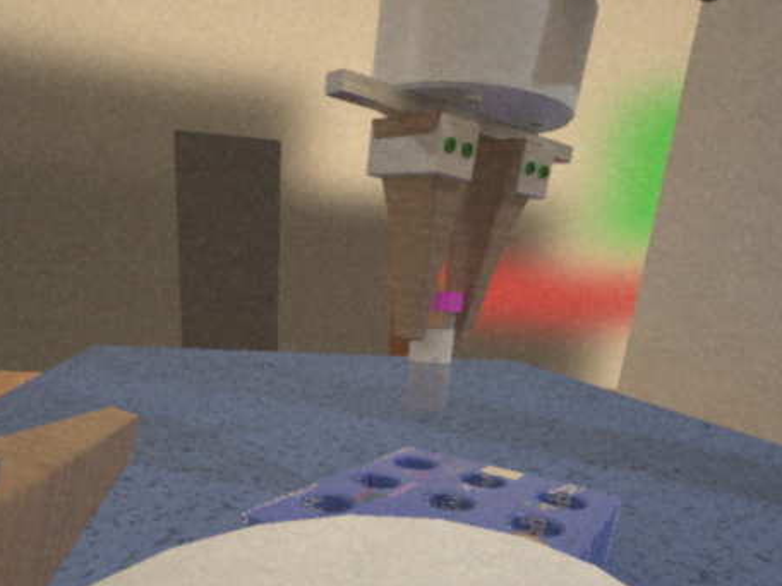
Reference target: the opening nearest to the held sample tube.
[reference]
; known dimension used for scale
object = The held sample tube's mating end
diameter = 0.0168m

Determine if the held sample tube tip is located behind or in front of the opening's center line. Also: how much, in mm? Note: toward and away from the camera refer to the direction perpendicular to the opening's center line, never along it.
Unclear from this view: somewhere between 5 mm in front and 6 mm behind. I'd look again from closer, or from another side.
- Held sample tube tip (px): [423, 422]
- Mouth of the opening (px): [414, 462]
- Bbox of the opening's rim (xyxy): [393, 456, 435, 469]
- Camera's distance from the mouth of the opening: 25.0 cm
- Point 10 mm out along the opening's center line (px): [416, 439]
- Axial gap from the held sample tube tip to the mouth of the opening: 17 mm
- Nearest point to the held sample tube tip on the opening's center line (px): [418, 423]
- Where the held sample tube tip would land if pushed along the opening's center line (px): [419, 461]
